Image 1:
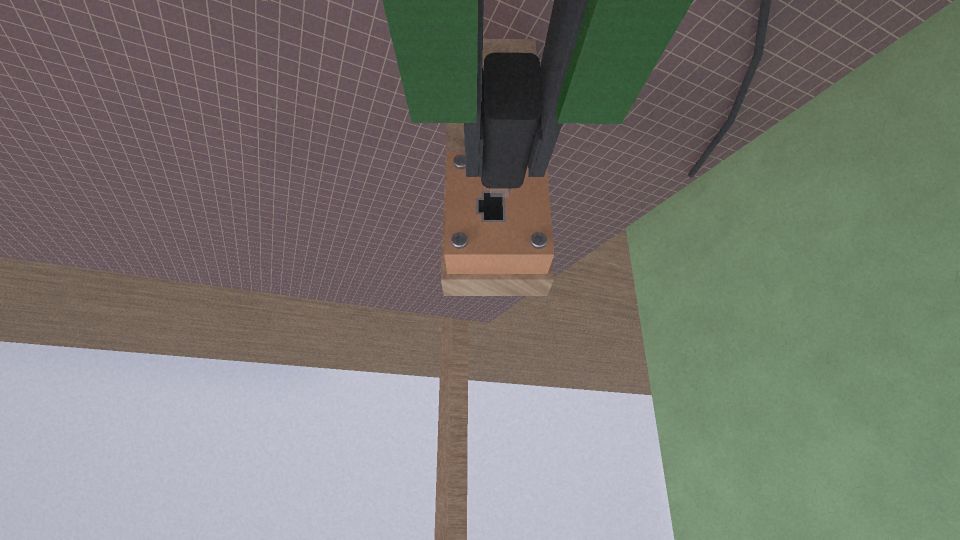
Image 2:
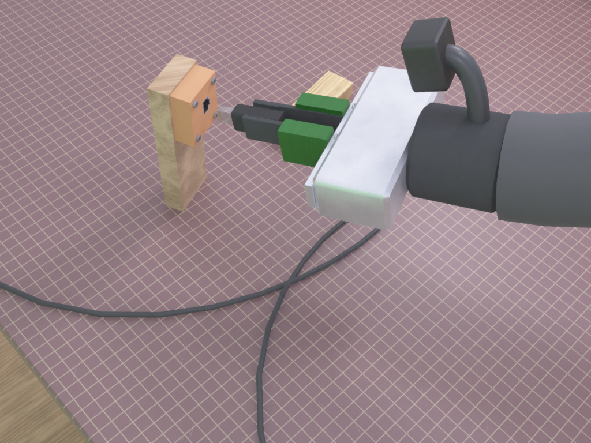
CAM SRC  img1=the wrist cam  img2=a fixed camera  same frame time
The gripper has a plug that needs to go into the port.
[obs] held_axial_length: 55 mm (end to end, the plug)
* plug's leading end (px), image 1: (499, 182)
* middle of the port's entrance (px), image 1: (493, 206)
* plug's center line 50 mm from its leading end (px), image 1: (510, 98)
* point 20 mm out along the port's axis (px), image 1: (495, 174)
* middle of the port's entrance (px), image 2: (205, 105)
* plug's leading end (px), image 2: (219, 113)
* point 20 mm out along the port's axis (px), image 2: (228, 113)
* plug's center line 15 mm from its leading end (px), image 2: (236, 116)
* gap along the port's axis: 12.7 mm
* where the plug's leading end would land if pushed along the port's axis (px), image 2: (204, 108)
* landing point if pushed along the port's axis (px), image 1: (497, 202)
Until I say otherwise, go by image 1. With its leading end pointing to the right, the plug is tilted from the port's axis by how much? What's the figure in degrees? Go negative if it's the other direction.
-1.3
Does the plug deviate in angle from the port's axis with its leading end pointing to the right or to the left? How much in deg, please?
left, 1.3°
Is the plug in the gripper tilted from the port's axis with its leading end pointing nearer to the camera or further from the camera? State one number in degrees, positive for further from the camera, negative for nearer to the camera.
11.3
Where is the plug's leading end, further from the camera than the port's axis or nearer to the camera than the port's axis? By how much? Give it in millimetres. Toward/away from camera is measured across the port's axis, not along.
further, 2.0 mm
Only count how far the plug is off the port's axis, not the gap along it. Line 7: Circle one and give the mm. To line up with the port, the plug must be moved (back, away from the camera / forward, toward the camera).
Forward, toward the camera, 2.0 mm
